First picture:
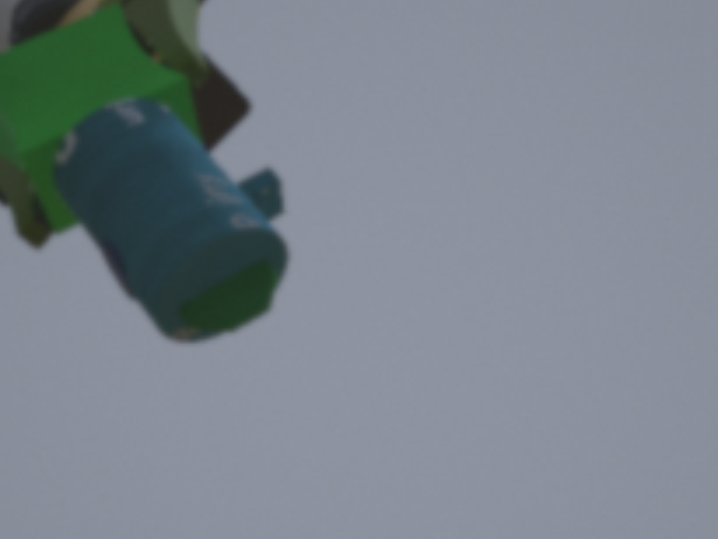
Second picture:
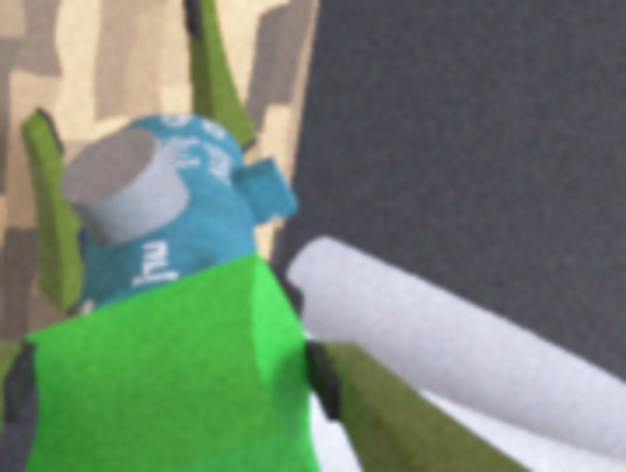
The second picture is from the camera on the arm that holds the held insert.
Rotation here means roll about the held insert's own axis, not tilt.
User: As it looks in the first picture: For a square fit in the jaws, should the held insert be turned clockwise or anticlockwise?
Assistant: Anticlockwise
